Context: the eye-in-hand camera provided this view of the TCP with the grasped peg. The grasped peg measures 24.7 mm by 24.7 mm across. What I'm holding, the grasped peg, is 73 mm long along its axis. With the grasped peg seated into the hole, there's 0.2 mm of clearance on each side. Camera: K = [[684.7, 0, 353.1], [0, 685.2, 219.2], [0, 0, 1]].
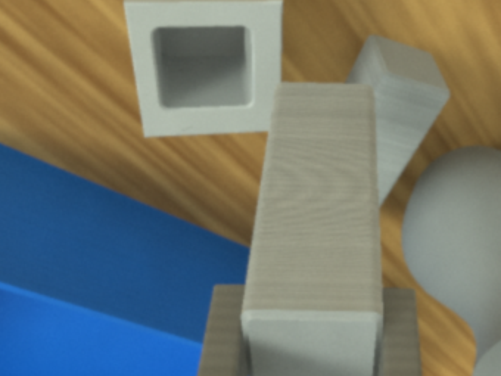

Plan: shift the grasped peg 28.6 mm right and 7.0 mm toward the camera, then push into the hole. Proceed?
Not yet. That move goes the wrong way. Tilt the grasped peg's rear end 11° right and 2° away from the camera, pivoting on its tip. Twist it 3° clockwise, as seen from its rear end. Shift the grasped peg 28.6 mm left and 7.0 mm toward the camera. Then slide it straight in.

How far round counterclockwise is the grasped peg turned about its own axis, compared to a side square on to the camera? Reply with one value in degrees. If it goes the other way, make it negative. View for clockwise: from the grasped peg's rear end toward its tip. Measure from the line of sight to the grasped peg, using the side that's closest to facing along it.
2
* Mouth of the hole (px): (205, 70)
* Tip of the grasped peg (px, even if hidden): (324, 121)
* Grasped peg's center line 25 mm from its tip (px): (321, 184)
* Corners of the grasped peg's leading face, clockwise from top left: (279, 83), (369, 85), (365, 156), (283, 154)
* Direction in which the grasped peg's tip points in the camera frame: [0.00, -0.69, 0.72]
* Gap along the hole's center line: 21.0 mm
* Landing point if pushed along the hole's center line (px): (312, 76)
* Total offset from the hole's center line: 29.5 mm
